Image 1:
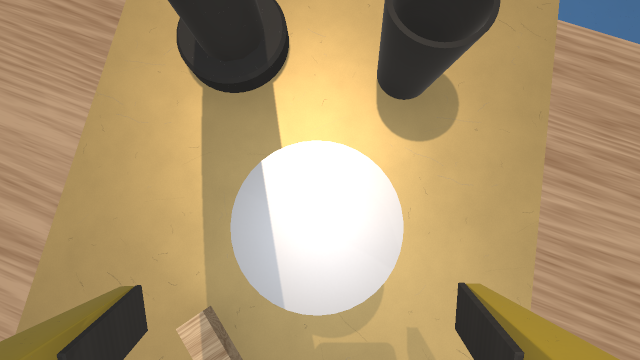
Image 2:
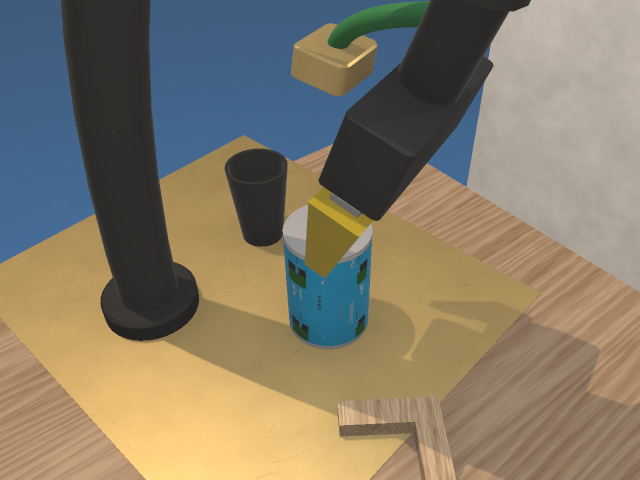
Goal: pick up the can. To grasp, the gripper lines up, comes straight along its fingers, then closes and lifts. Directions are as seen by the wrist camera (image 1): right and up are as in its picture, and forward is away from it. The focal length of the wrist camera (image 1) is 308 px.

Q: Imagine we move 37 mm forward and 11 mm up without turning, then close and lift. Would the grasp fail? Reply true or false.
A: false

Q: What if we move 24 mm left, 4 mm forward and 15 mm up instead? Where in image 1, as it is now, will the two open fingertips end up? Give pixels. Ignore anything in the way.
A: (87, 261) and (384, 258)

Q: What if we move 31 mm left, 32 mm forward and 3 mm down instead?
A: (117, 285) and (355, 283)

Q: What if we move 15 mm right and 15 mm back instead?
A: (169, 327) and (529, 325)
